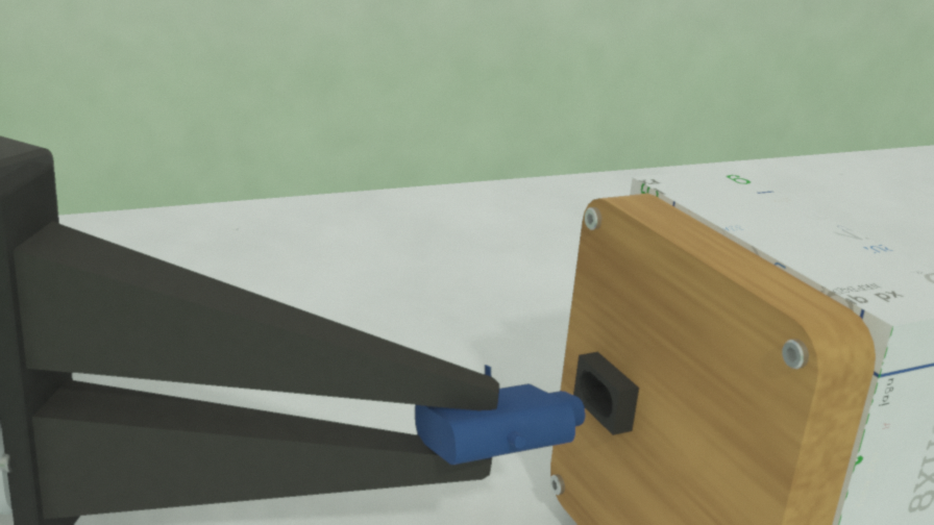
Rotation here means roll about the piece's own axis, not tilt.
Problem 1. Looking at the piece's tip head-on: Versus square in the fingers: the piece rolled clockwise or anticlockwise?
Clockwise
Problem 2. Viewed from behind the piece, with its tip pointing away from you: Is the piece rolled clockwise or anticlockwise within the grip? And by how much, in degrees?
Anticlockwise, 17 deg
